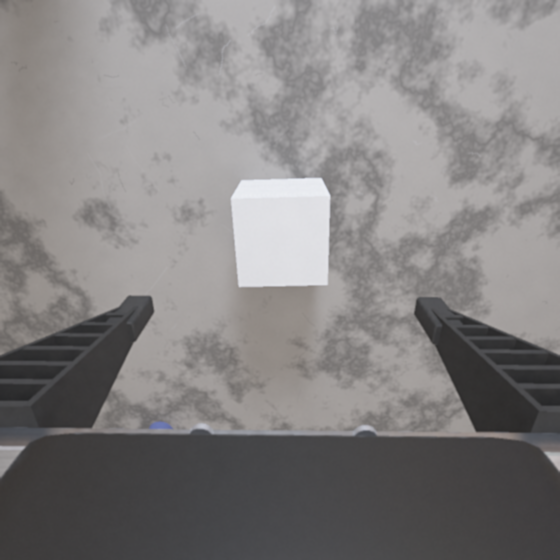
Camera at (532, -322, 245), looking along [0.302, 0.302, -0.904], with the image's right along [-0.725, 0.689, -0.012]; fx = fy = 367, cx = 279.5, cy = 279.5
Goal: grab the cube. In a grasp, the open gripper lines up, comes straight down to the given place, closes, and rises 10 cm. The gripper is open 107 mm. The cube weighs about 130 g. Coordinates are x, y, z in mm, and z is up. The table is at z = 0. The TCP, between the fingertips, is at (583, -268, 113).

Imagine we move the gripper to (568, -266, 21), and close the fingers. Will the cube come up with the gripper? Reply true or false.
true
